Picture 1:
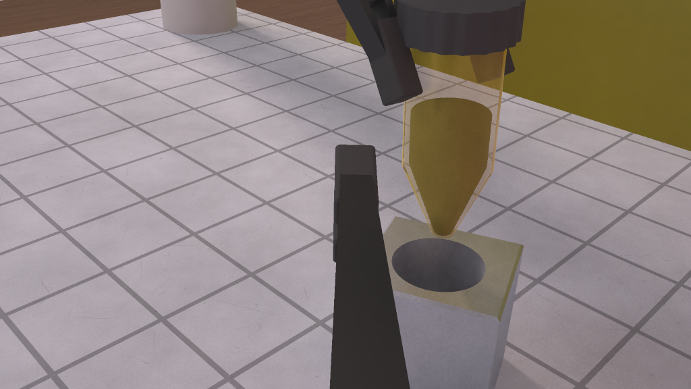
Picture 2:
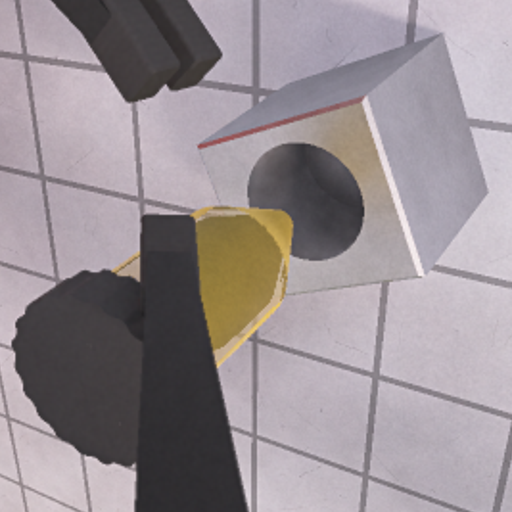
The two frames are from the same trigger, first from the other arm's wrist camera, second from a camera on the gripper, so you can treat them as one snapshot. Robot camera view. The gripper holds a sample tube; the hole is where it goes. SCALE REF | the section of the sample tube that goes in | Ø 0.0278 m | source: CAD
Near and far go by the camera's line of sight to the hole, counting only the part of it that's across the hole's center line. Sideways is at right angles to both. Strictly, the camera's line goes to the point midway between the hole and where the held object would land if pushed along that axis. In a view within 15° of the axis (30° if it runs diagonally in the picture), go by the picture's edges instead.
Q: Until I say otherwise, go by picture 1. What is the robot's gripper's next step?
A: It's lined up and straight, so guide it straight in.
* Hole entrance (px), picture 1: [438, 263]
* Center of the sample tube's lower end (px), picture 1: [442, 232]
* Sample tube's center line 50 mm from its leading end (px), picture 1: [452, 87]
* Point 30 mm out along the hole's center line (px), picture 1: [447, 184]
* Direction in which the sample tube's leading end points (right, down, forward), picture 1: [0.02, 0.86, 0.51]
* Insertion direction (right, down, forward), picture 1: [-0.02, 0.87, 0.49]
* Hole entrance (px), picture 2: [303, 203]
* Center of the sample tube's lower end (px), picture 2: [279, 223]
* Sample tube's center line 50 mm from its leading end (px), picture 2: [167, 318]
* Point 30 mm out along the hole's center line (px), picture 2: [245, 256]
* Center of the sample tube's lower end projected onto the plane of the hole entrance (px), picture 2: [302, 203]
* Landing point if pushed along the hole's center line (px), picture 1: [439, 264]
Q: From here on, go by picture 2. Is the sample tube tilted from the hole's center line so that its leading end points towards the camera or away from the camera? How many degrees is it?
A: Away, 2°
